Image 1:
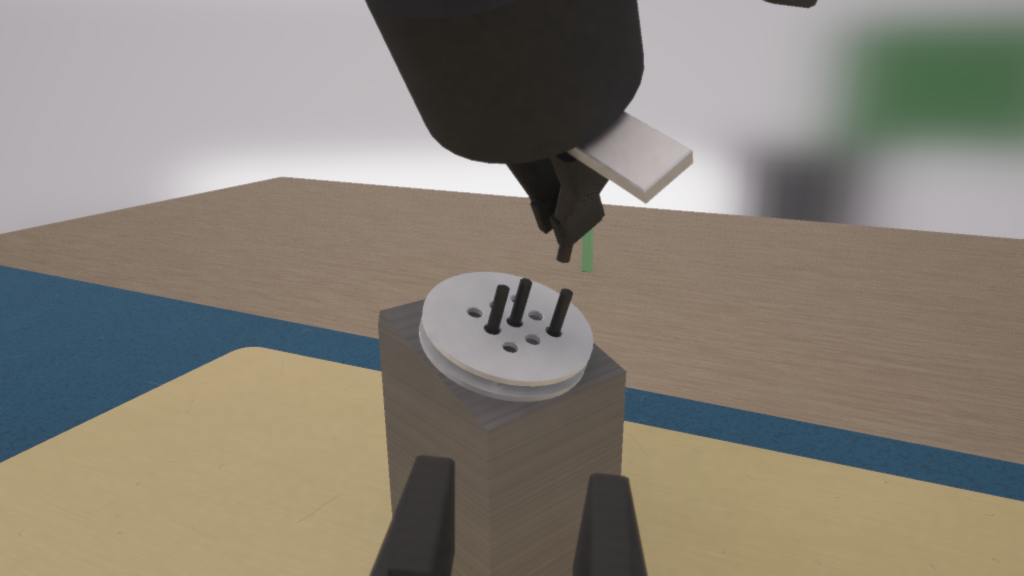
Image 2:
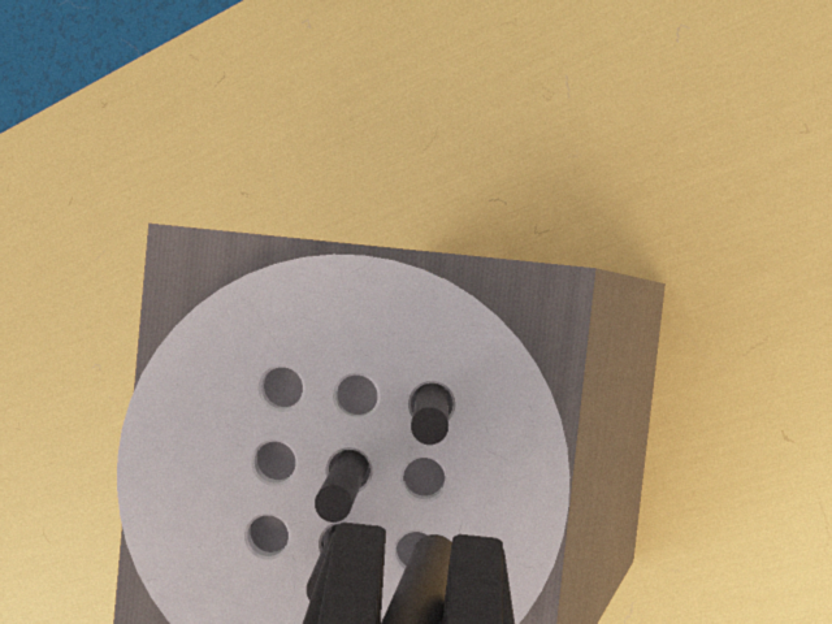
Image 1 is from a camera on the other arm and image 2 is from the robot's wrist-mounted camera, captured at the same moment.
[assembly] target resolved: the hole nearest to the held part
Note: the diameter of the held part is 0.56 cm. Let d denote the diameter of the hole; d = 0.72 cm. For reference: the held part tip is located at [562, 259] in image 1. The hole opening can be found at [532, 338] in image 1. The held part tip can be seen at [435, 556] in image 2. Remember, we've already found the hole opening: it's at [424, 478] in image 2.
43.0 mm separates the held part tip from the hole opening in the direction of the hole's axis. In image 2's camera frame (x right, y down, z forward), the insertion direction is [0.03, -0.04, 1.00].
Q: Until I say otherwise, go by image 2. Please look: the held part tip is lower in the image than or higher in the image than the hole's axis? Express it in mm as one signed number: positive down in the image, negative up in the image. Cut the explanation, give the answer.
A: -0.3
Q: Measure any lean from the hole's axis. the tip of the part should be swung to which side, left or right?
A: left
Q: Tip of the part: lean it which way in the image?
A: Left
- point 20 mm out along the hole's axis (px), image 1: [544, 302]
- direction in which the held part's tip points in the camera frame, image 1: [-0.17, 0.85, 0.49]
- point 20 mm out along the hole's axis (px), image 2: [421, 509]
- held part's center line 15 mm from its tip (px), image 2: [420, 599]
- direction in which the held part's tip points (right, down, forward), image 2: [0.13, -0.03, 0.99]
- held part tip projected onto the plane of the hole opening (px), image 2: [437, 477]
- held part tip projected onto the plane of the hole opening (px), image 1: [537, 341]
